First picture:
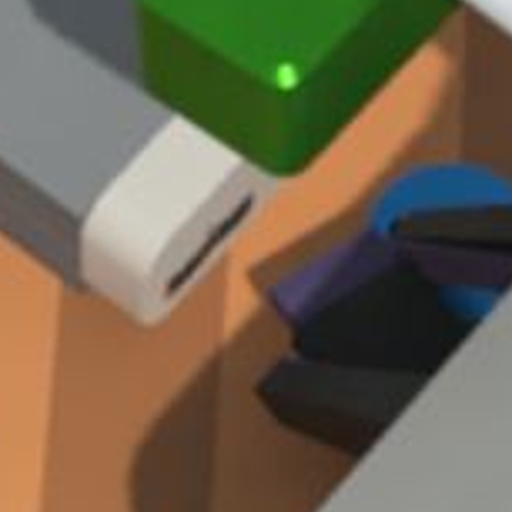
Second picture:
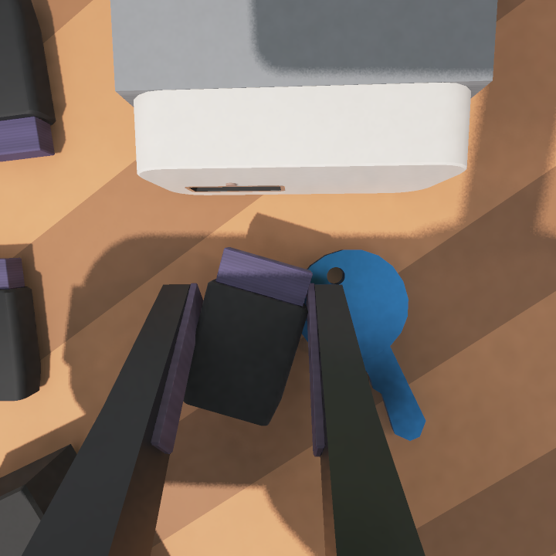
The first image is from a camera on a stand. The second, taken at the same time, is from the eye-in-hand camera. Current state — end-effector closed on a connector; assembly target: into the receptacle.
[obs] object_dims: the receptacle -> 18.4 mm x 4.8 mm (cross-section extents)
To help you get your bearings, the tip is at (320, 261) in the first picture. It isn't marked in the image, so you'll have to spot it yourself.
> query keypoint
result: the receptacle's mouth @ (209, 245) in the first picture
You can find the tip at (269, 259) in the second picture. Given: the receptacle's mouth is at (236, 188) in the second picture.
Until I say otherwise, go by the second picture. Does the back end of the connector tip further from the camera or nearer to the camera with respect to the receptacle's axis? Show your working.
If it were straight, the connector would be seen about 92° from end-on
It's seen about 95° from end-on
Its back end leans 95 - 92 = 3° further from the camera, so its tip points nearer to the camera
Final answer: Further
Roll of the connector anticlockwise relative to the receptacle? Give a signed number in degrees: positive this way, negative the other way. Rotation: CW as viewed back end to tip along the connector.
-1
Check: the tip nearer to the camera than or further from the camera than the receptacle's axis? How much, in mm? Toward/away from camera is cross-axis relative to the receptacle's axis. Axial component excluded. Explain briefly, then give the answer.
The second picture: tip at (269, 259), receptacle at (236, 188)
The first picture: tip at (320, 261), receptacle at (209, 245)
Let g be the gap along the axis, d the offset away from the second picture's camera, and s the offset to the right in the second picture
s ≈ 6.6 mm
In the second picture it looks 13.5 mm out along the axis: 0.98 g + 0.18 d - 0.01 s = 13.5
In the first picture it looks -7.5 mm across the axis (down is positive): 0.48 d - 0.88 s = -7.5
Solving: g = 14.5 mm, d = -3.5 mm
Final answer: Nearer, 3.5 mm
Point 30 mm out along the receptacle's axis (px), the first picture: (376, 369)
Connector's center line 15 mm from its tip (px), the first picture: (382, 343)
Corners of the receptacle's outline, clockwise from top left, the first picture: (250, 193), (249, 208), (168, 298), (168, 283)
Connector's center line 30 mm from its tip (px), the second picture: (231, 393)
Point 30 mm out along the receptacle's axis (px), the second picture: (238, 331)
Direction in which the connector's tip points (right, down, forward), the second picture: [0.28, -0.95, -0.14]
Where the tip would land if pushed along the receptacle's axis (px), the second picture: (268, 185)
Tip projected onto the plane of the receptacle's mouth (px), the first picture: (240, 203)
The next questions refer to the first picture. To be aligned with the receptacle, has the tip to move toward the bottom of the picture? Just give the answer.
Yes
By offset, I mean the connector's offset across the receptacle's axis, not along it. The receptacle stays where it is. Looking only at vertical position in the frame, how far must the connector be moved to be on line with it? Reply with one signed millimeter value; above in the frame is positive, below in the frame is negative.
-7.5 mm
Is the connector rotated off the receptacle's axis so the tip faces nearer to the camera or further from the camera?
Further
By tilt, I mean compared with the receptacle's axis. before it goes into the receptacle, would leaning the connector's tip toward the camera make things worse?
no
